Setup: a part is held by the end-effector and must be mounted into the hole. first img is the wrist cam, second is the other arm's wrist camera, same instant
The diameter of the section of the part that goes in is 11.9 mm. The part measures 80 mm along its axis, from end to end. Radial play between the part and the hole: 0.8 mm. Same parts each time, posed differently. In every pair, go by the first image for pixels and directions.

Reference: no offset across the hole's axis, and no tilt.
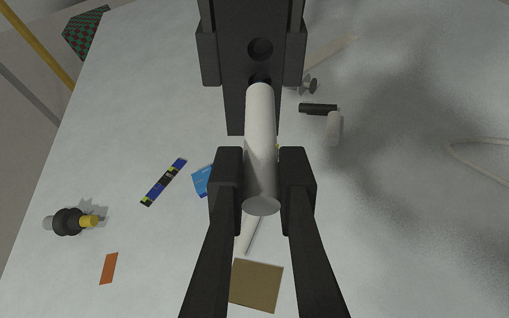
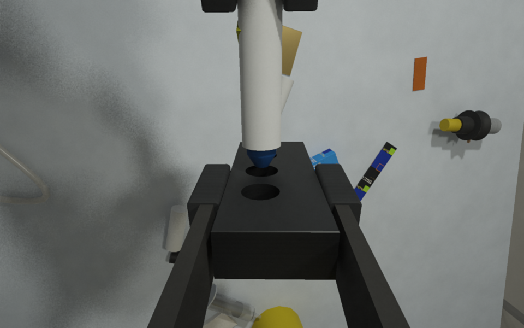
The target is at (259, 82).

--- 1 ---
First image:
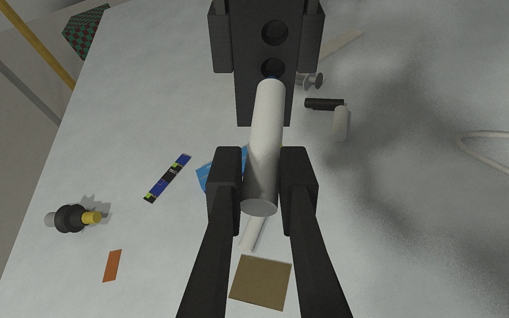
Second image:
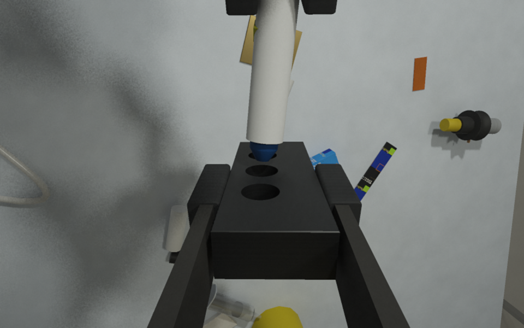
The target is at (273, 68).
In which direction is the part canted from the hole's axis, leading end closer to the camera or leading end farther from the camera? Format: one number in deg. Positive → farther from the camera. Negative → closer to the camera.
-3
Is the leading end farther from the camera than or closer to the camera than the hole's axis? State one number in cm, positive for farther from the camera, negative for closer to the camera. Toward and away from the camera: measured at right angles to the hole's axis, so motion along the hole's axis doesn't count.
0.50
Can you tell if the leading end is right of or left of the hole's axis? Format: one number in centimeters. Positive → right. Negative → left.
-0.07

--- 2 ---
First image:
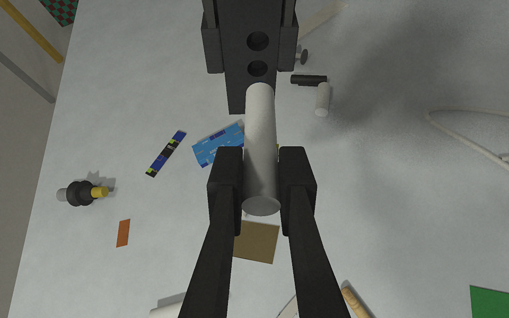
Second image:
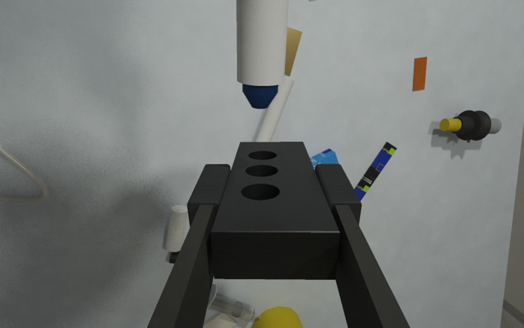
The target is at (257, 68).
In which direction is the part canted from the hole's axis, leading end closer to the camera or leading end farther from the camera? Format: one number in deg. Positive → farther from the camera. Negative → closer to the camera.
7
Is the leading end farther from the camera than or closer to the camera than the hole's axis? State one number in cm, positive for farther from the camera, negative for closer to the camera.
-1.17
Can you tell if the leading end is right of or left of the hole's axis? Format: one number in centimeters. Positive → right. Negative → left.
0.08

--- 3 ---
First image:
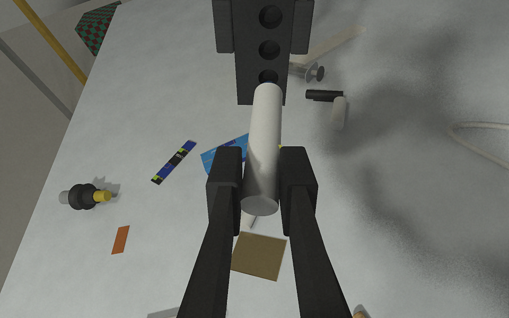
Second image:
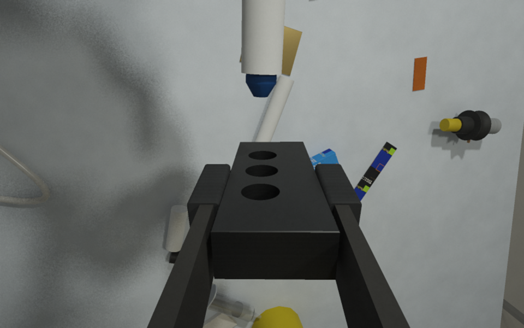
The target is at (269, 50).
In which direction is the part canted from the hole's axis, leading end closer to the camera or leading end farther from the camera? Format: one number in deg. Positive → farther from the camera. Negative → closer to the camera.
0
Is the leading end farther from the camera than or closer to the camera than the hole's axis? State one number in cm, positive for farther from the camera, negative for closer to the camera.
0.47
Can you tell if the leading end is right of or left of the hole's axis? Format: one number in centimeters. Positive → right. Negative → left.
0.02

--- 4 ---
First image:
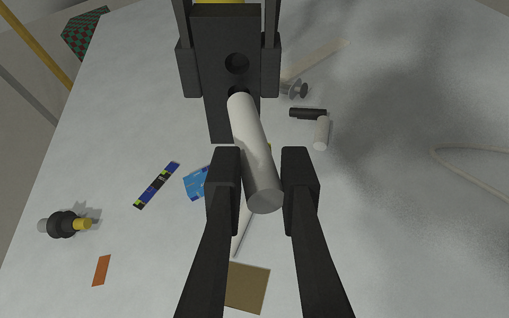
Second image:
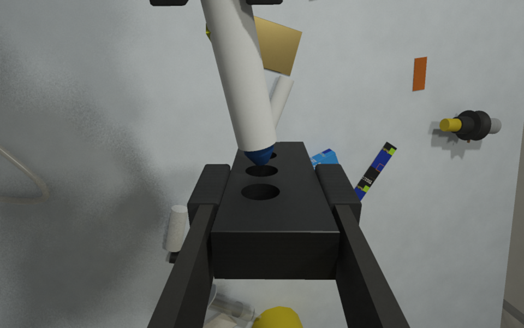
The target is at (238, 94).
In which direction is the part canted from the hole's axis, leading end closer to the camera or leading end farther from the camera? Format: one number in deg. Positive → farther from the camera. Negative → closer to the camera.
8
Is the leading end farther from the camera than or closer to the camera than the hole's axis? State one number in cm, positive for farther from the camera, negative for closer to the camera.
-0.17
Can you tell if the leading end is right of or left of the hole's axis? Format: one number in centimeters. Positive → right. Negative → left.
-0.03

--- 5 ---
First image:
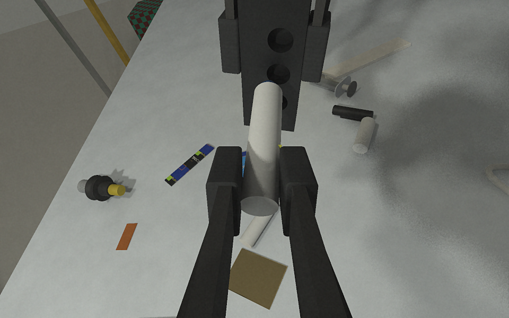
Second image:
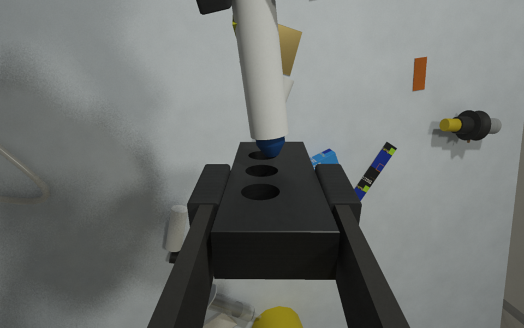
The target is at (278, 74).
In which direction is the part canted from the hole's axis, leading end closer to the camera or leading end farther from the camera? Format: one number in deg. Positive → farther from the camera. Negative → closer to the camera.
1
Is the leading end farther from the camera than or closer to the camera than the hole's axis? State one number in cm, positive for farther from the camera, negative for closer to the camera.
0.38
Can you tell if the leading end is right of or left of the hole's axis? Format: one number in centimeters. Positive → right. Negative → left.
-0.37
